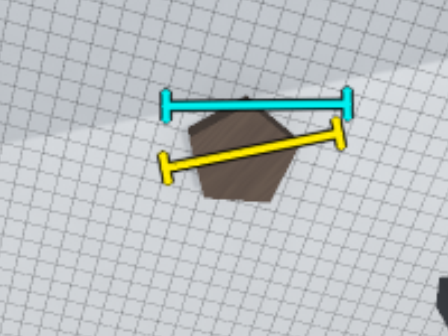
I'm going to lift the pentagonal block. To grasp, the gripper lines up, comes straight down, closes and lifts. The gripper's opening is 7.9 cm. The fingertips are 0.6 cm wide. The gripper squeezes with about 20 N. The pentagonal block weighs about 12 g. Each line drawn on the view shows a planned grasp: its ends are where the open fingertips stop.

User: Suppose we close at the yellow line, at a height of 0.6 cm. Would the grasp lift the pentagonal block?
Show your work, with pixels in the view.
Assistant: Open fingertips: [165, 168] and [338, 133]
Way in: clear.
The fingers overlap it by 0.7 cm from their tips.
Width at the pads: 4.5 cm
Once gripped, the pads press on it head-on.
Weight: about 12 g
Center of mass: [241, 152], 0.2 cm horizontally from the middle of where it's gripped
The pads can hold that.
Answer: Yes
